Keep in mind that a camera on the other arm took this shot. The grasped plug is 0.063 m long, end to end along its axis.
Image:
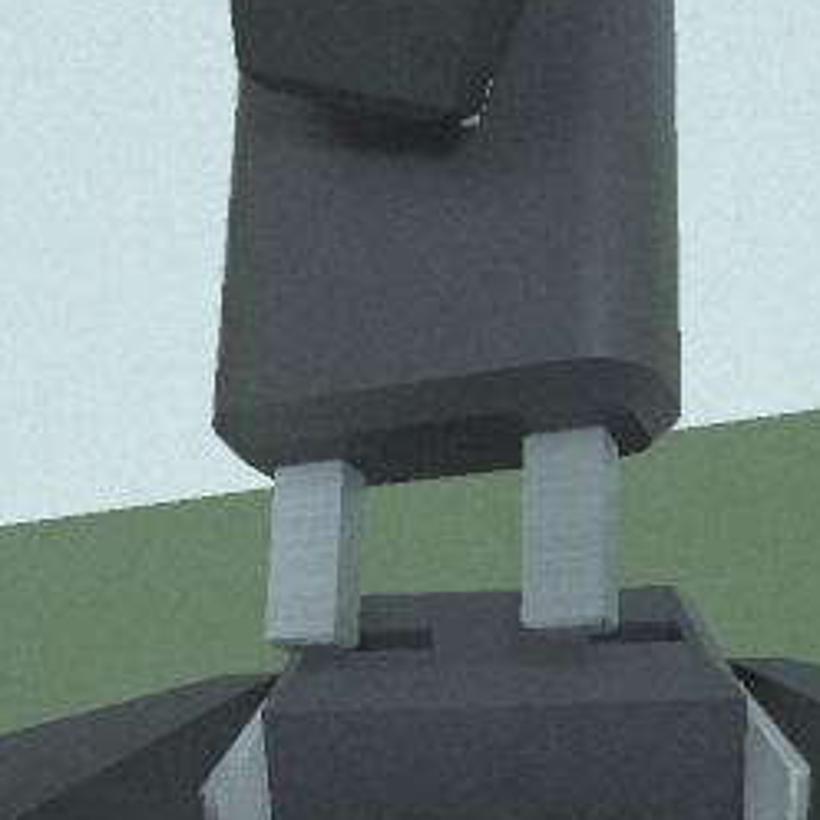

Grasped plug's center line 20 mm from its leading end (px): (442, 400)
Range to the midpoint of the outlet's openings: 10.6 cm
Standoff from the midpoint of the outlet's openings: 4 mm
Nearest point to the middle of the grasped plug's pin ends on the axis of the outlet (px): (508, 594)
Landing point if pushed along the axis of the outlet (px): (437, 685)

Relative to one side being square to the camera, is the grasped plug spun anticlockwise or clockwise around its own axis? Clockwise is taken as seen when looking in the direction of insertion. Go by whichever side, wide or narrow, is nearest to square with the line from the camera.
Clockwise

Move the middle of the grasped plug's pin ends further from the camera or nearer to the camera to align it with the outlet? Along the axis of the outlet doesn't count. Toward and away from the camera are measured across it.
Further

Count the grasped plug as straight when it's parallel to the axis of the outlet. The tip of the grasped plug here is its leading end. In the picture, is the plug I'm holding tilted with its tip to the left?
Yes

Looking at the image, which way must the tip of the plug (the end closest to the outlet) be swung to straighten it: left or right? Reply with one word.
right

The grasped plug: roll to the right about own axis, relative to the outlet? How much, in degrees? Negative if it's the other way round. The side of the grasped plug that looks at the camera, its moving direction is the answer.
-21

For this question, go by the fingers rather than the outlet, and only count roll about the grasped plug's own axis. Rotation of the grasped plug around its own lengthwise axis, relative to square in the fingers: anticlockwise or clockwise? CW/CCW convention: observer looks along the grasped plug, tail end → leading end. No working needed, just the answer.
Anticlockwise

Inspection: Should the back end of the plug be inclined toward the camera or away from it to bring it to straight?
The back end should be inclined 30° toward the camera.

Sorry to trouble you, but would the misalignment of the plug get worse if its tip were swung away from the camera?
No
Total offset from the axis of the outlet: 14 mm
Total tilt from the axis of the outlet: 30°
